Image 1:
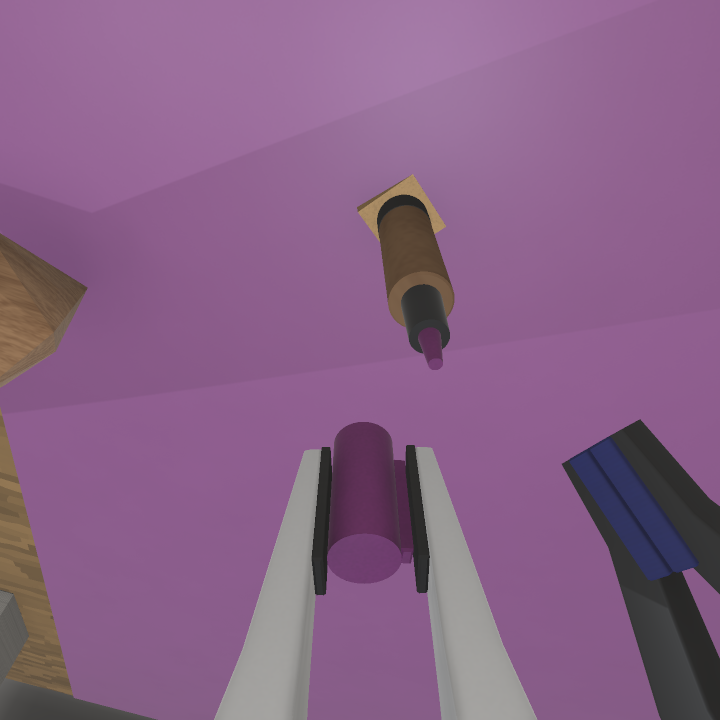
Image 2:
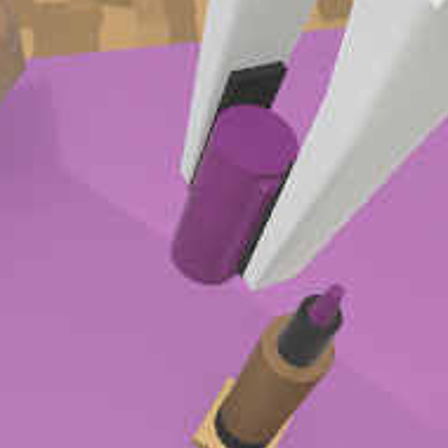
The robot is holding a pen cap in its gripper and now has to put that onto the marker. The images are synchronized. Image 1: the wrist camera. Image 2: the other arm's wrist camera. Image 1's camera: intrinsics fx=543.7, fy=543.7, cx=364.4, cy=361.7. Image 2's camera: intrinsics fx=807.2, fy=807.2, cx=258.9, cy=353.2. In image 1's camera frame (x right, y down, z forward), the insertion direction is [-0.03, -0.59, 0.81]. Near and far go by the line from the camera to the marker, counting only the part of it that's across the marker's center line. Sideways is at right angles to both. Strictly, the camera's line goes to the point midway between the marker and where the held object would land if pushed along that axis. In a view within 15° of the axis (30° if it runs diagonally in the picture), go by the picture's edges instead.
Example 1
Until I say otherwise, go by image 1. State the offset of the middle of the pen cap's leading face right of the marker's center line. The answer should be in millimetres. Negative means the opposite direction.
-18.9
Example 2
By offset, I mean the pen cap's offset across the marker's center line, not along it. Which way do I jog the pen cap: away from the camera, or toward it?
toward
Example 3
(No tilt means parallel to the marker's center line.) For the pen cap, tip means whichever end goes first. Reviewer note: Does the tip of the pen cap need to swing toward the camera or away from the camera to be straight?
The tip needs to swing 5° toward the camera.
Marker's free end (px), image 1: [435, 364]
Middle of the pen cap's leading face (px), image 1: [363, 444]
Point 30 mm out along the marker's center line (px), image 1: [458, 463]
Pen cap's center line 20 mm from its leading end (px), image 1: [363, 505]
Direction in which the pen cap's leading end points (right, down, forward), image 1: [-0.01, -0.52, 0.86]
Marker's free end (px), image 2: [337, 291]
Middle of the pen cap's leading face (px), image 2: [205, 254]
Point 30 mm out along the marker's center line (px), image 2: [393, 208]
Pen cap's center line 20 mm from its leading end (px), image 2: [233, 192]
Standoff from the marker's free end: 1.9 mm
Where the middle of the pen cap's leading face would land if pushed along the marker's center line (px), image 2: [204, 259]
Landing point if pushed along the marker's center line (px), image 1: [363, 438]
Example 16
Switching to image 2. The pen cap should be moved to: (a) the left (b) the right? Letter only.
b
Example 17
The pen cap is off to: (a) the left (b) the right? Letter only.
a
